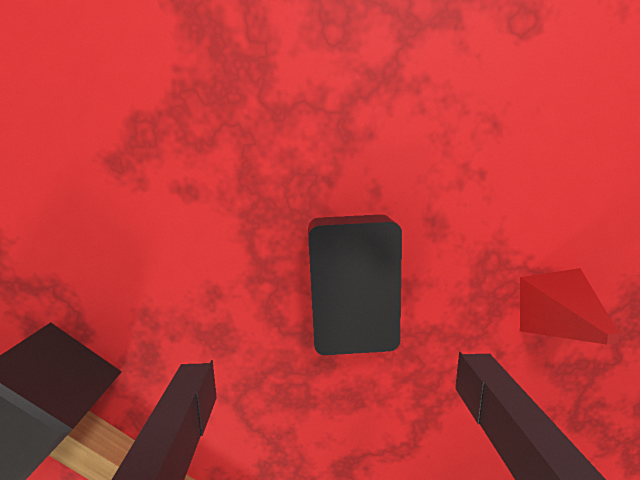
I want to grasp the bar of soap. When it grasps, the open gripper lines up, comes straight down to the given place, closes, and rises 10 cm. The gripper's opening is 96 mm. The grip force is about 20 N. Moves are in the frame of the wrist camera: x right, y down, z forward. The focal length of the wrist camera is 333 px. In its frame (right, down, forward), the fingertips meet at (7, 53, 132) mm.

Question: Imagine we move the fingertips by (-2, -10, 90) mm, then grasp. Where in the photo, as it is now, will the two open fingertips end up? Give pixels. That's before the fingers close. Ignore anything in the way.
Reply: (255, 307) and (399, 303)

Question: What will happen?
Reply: It's held firmly, and lifts cleanly.
